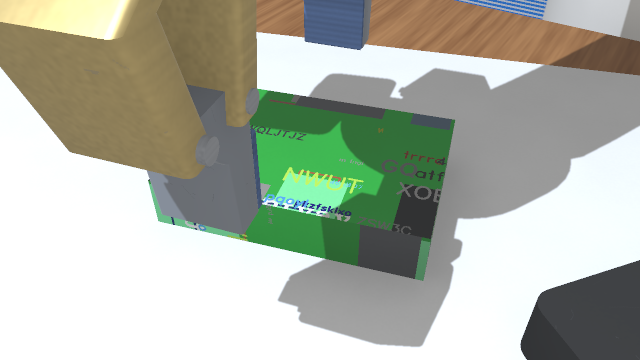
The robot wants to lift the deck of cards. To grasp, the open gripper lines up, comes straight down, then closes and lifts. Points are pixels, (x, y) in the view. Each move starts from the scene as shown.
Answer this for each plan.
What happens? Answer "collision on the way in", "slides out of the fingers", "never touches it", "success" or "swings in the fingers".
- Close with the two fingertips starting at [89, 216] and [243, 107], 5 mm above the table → slides out of the fingers
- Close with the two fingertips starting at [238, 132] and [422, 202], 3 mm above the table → collision on the way in
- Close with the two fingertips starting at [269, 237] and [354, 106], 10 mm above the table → success
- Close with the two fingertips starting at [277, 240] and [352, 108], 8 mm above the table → success
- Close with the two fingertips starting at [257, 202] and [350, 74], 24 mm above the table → never touches it
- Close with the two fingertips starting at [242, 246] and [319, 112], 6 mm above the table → success
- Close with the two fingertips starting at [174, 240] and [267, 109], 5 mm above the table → success
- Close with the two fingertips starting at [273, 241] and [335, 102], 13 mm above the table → success
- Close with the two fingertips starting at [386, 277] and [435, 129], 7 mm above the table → success
